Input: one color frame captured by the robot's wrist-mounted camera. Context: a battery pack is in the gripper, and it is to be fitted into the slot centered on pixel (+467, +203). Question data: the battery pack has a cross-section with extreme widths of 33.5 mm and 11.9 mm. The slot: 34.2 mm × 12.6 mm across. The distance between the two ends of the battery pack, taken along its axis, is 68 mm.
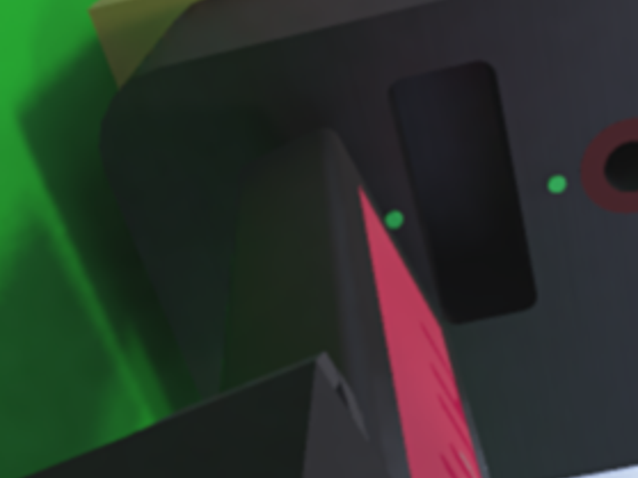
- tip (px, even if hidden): (350, 259)
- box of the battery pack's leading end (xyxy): [239, 126, 446, 371]
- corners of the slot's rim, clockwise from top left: (383, 82), (493, 56), (540, 307), (444, 327)
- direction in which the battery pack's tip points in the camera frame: [-0.12, -0.49, 0.86]
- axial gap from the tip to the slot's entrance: 0.0056 m
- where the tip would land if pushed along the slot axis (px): (351, 237)

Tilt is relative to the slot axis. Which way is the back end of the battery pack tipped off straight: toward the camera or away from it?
The back end is tipped away from the camera.

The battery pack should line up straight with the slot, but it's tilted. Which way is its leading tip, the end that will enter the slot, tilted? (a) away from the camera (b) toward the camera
b

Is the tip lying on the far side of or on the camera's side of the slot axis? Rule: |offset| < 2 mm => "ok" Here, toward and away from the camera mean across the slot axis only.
far side

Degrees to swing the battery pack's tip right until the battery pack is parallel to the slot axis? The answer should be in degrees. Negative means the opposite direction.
5.2

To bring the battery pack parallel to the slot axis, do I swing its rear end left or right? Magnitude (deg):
5.2° left

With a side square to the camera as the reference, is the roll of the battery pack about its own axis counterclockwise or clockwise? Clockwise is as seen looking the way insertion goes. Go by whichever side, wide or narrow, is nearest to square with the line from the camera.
counterclockwise

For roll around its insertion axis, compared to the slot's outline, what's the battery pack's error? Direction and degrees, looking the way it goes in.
Counterclockwise 12.2°

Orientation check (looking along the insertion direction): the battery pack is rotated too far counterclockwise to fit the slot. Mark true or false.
True
